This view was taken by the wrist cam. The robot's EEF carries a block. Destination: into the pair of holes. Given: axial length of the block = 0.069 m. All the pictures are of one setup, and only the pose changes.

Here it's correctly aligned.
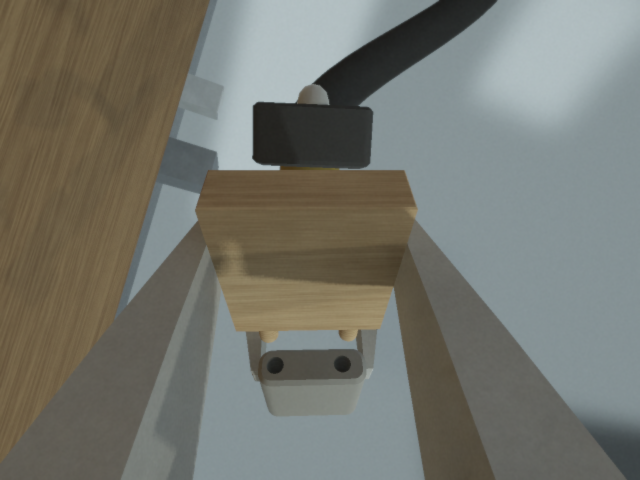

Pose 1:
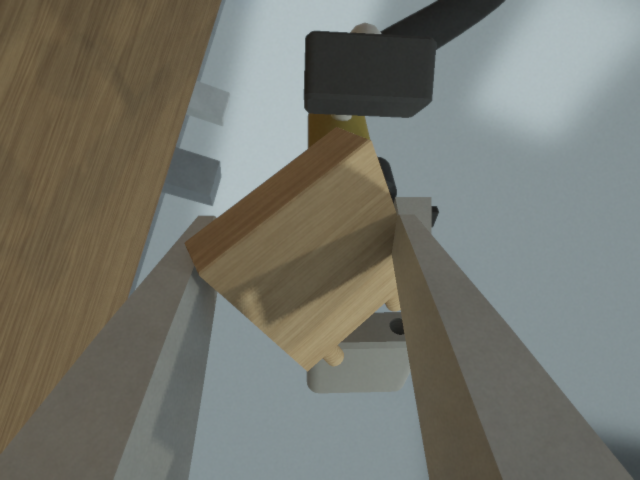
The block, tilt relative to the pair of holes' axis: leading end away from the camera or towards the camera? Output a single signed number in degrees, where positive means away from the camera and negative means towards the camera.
8
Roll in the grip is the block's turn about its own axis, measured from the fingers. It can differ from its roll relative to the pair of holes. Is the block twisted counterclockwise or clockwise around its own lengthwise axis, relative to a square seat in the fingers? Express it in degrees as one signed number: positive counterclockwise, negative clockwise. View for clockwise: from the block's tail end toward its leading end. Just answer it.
32
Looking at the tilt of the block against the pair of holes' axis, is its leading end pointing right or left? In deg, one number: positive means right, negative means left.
23

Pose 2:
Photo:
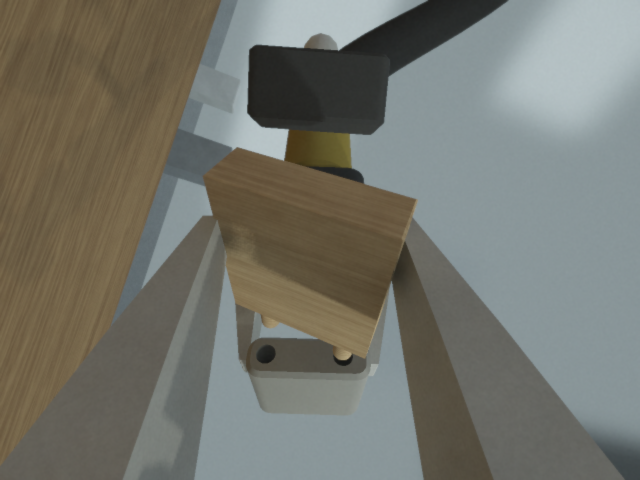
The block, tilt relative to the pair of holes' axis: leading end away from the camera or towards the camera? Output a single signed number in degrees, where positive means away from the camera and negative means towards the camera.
-1
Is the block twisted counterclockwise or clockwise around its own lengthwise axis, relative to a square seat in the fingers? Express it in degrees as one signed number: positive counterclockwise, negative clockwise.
-25
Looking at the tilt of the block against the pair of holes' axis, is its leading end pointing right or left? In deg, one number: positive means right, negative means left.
-1

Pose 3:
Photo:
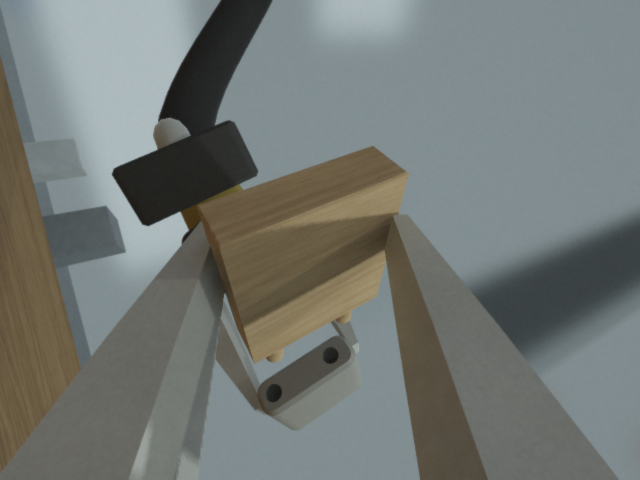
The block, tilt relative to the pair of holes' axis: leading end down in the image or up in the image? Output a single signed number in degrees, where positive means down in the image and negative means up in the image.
6
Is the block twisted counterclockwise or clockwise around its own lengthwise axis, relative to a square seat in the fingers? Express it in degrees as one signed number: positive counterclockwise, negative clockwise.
30
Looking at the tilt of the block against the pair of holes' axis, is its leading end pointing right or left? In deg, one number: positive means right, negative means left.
-11

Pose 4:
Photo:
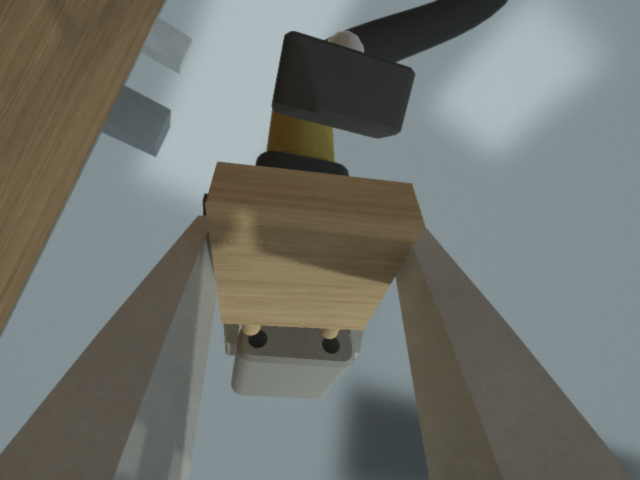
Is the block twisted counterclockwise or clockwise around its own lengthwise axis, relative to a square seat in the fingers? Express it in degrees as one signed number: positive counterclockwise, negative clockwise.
0
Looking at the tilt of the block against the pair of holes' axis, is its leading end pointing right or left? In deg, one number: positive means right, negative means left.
5

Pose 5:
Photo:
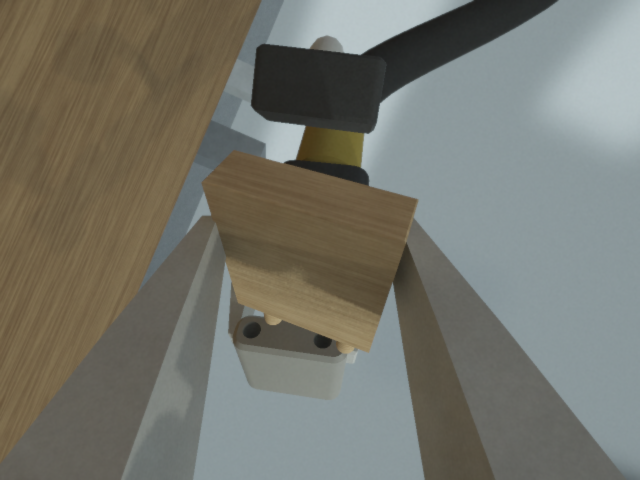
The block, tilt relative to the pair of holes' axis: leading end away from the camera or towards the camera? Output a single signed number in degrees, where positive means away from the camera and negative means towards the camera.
2
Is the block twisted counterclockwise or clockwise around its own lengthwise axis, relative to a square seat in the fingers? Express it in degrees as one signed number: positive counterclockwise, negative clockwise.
-23
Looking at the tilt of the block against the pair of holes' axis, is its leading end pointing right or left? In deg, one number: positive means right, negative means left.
0

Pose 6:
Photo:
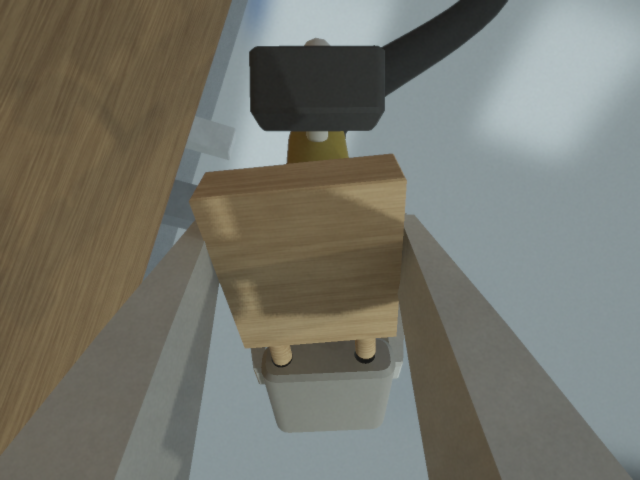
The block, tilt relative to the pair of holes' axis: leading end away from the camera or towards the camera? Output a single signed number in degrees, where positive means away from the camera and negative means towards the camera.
-4
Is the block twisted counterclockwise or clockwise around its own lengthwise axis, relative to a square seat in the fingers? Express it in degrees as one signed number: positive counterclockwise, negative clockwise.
0
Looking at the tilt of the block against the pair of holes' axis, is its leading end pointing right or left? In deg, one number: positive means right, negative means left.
3

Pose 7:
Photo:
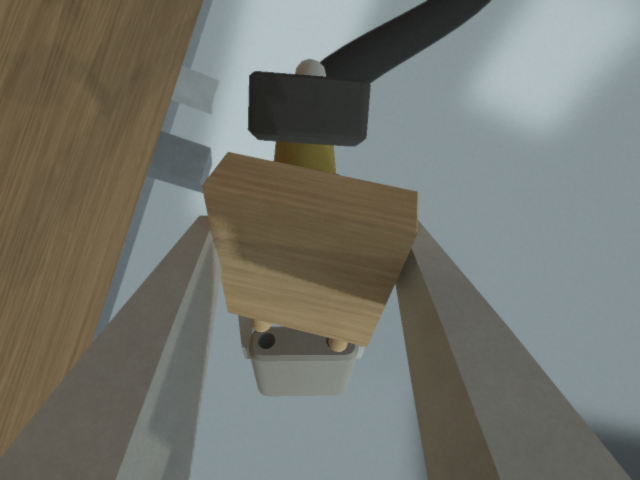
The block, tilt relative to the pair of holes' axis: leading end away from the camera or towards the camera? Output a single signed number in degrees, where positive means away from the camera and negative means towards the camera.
0
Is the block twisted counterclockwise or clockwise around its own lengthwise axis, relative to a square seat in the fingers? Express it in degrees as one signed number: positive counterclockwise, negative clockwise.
-14
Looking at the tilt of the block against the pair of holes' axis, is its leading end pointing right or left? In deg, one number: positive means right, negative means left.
-2
